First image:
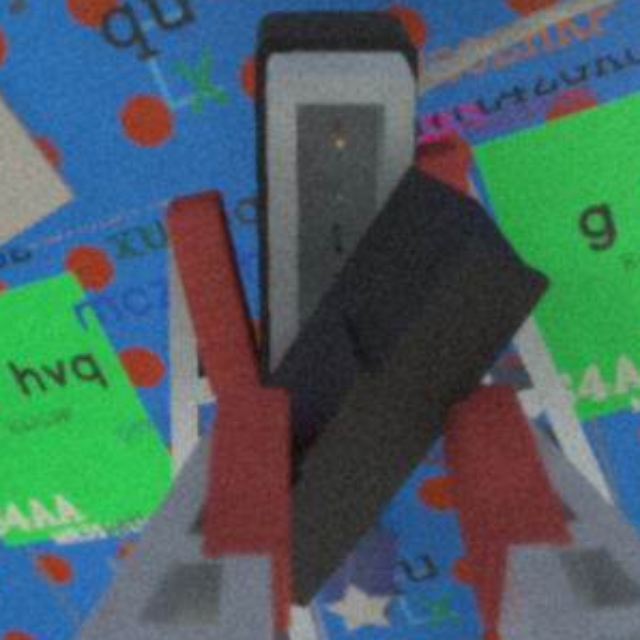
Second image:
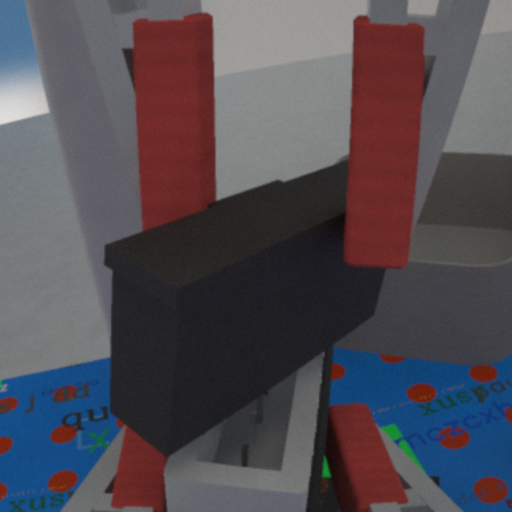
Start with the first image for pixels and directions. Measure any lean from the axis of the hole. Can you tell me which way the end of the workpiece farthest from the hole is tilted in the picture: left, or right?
Right
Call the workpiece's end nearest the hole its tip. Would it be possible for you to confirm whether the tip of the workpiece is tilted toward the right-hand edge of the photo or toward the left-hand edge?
It is tilted toward the left-hand edge.
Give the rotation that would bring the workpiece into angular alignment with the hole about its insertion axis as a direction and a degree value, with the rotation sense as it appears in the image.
anticlockwise 31.3 deg
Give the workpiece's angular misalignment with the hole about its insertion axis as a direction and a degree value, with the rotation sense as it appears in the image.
clockwise 31.3 deg
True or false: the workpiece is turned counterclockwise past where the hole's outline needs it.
False
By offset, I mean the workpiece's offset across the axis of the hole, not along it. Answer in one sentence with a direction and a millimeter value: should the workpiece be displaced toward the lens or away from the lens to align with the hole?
It should be displaced 4.6 mm toward the lens.
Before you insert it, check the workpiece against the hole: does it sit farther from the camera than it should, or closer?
Farther
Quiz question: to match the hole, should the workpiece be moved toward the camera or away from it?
Toward it
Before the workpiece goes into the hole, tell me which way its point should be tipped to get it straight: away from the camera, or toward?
Away
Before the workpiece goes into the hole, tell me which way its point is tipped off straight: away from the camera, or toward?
Toward
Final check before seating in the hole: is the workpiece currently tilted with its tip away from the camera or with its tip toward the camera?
It is tilted with its tip 1.6° toward the camera.
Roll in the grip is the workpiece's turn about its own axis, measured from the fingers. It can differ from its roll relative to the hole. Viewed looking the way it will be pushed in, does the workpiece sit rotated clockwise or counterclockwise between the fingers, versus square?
clockwise
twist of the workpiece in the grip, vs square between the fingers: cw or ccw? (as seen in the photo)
cw
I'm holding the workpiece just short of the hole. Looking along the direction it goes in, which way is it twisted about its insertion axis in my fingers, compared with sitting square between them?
Clockwise
